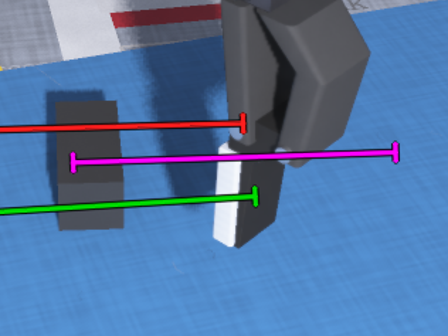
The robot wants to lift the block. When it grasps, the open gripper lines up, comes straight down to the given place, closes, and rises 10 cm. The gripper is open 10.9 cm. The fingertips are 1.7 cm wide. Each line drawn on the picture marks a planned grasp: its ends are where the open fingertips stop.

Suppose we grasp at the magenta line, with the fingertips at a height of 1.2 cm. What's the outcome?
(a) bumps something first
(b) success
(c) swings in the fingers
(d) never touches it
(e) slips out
a
